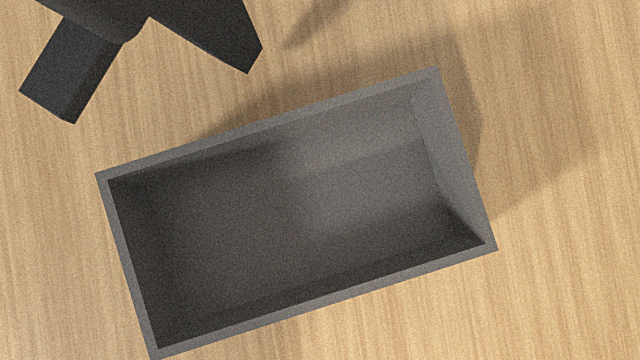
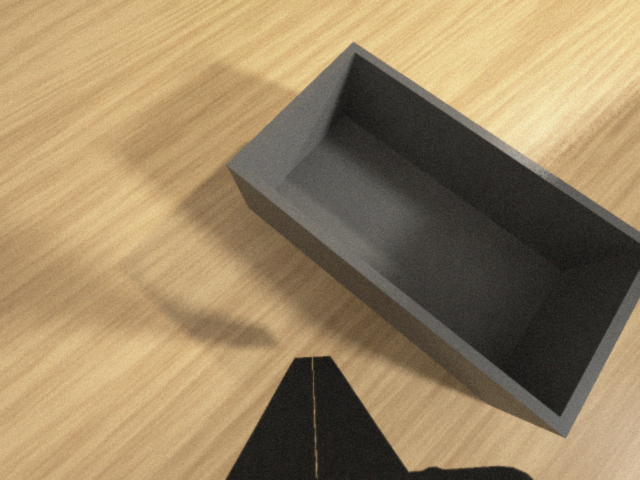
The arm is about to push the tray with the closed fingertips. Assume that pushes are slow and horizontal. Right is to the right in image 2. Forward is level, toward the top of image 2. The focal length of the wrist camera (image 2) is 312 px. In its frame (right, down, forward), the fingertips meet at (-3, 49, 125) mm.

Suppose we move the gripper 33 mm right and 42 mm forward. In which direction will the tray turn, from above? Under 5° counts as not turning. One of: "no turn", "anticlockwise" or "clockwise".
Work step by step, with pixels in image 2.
The push goes from (312, 363) to (389, 260).
In image 2, it goes mostly up.
The center of mass is at (416, 228).
The push's line passes through the center of mass.
Pushing up, through the center of mass, slides it with almost no turn.
Answer: no turn

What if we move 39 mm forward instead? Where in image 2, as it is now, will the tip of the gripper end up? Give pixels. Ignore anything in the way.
(313, 268)

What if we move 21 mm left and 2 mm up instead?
(258, 364)
